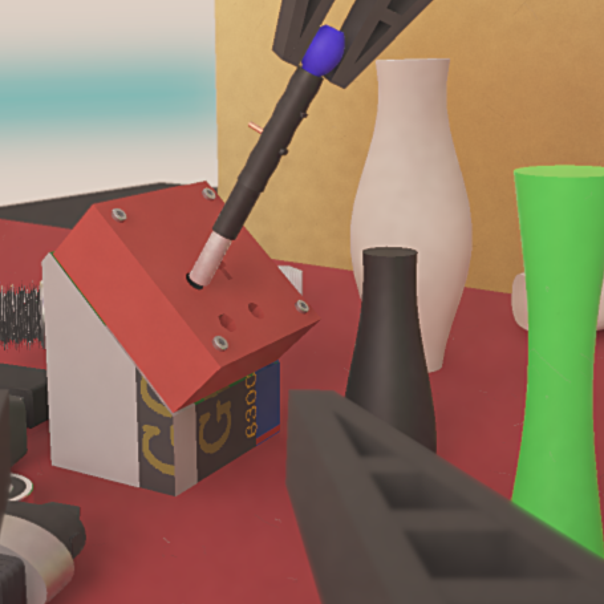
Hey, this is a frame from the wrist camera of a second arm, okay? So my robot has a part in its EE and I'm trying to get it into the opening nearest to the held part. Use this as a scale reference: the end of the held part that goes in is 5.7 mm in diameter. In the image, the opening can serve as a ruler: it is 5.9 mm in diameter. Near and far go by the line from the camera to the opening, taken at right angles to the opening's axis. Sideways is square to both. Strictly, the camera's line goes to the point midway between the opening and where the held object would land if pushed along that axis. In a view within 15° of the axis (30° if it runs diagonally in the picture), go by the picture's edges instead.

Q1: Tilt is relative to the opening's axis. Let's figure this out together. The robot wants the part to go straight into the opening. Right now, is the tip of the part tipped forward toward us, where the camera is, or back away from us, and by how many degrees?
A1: Forward toward us, 12 degrees.
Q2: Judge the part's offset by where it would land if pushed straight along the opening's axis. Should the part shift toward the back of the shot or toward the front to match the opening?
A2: Toward the back
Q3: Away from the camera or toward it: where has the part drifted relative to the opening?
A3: Toward it
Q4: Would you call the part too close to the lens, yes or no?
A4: Yes
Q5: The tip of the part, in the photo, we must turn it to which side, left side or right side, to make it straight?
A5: left
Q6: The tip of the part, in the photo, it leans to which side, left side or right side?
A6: right
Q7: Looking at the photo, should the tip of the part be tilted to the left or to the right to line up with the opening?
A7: To the left.
